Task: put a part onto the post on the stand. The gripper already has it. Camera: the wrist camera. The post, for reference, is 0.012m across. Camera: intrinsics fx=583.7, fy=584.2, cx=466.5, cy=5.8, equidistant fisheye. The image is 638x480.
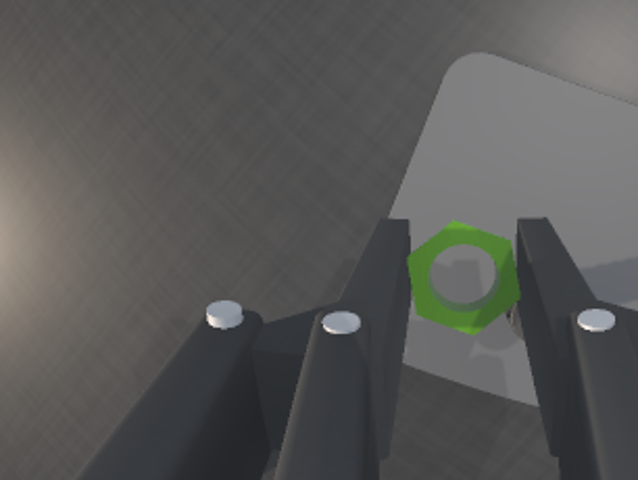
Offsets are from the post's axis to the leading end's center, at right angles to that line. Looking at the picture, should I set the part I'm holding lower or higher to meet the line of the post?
lower
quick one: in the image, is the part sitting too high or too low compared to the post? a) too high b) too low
a
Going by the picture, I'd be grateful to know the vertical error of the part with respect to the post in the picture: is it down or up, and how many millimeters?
Up, 12 mm
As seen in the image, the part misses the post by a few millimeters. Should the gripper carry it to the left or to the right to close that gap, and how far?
To the right, 16 mm
